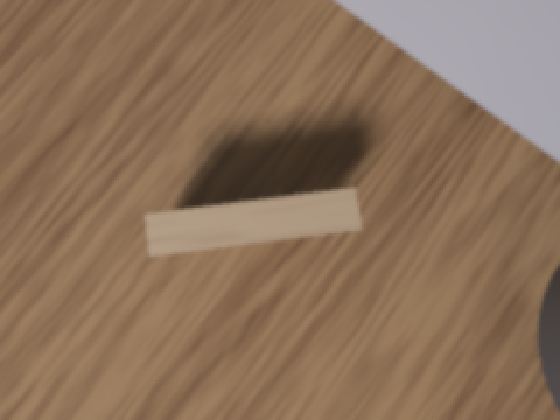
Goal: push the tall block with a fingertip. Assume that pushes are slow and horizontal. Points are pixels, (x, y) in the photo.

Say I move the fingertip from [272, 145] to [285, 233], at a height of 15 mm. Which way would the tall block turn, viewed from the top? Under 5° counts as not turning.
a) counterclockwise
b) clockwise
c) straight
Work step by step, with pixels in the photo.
In the photo, it goes mostly down.
The center of mass is at [245, 226]. Projected to the push's height, it's at [241, 228].
The push's line passes right of the center of mass.
Pushing down, right of the center of mass, turns it clockwise.
Answer: b
